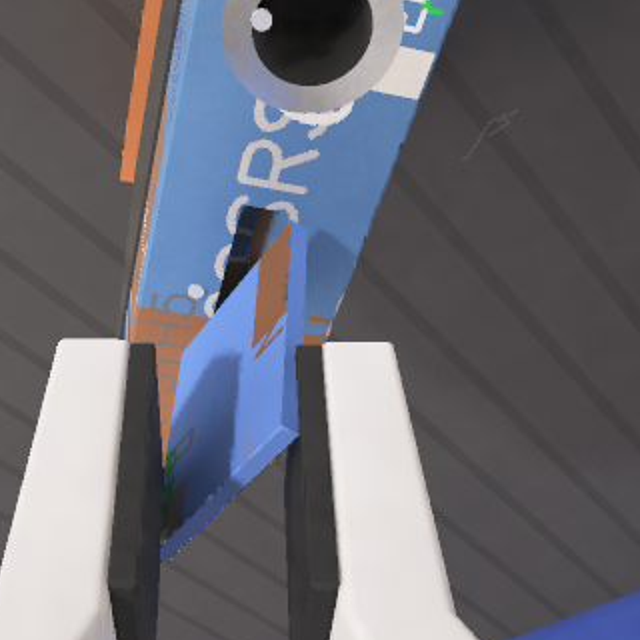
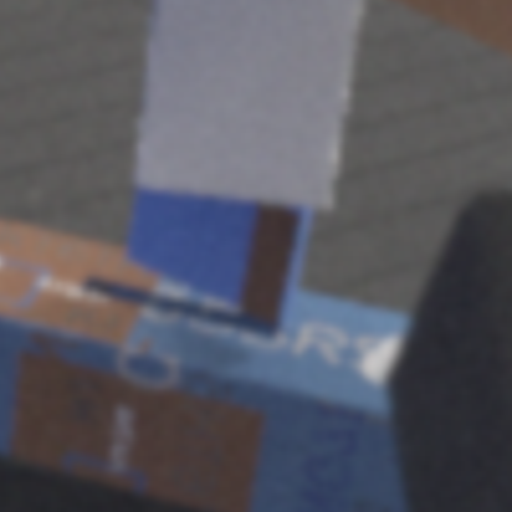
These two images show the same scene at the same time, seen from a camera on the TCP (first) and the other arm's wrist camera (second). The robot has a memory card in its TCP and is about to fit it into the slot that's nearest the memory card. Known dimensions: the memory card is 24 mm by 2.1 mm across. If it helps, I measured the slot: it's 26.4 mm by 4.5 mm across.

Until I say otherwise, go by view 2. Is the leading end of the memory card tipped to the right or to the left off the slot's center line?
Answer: Left
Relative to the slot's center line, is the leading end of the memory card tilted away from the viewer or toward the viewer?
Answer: Toward
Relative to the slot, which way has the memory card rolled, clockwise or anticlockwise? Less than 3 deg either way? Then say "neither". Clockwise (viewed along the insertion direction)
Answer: Clockwise
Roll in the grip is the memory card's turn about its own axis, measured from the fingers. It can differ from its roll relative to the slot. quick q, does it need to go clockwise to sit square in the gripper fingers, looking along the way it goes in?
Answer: no
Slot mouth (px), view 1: x=236, y=296
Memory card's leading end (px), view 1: x=240, y=294
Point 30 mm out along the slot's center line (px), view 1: x=237, y=487
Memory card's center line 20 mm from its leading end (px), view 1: x=228, y=413
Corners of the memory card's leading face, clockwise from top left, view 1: x=291, y=218, x=307, y=228, x=196, y=359, x=182, y=352
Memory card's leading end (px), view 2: x=204, y=291
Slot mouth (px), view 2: x=179, y=306
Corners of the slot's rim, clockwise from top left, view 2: x=88, y=275, x=283, y=322, x=275, y=339, x=78, y=290
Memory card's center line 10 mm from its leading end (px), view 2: x=217, y=221
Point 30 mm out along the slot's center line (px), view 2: x=208, y=98
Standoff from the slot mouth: 3 mm
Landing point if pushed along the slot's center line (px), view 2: x=202, y=311
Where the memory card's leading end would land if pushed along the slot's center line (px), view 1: x=240, y=277
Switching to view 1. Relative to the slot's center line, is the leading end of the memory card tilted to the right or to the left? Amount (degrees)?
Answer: Right, 4 deg
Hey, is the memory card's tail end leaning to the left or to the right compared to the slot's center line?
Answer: Left
